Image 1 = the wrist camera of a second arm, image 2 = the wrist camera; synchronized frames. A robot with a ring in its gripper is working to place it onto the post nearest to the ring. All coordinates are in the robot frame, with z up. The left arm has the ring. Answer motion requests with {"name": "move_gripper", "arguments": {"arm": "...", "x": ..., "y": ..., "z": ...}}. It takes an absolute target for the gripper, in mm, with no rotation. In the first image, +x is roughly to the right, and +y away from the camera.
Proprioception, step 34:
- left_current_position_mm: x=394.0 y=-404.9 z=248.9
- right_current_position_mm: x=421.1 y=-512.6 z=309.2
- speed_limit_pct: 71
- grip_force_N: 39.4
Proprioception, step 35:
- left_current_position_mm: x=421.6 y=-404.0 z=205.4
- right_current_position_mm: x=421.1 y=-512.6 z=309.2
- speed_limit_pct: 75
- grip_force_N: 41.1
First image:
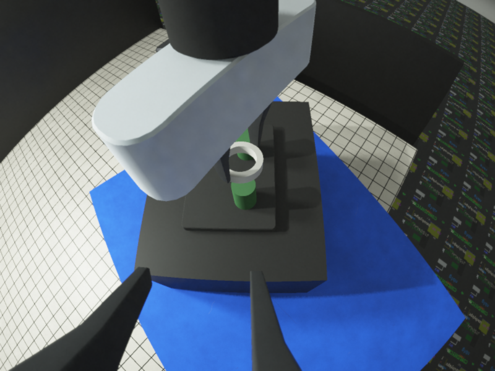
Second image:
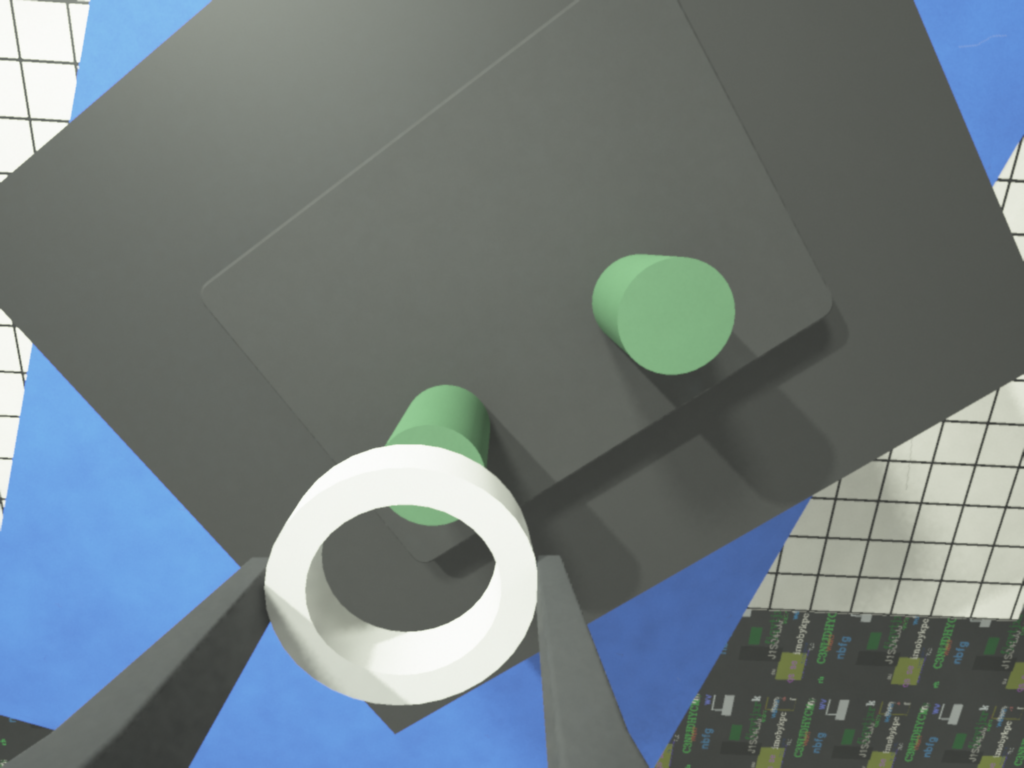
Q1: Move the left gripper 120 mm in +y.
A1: {"name": "move_gripper", "arguments": {"arm": "left", "x": 421.6, "y": -284.0, "z": 205.4}}

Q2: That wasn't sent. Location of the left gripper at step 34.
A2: x=394.0 y=-404.9 z=248.9

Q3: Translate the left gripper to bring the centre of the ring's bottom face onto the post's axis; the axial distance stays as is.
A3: {"name": "move_gripper", "arguments": {"arm": "left", "x": 421.7, "y": -405.7, "z": 205.4}}
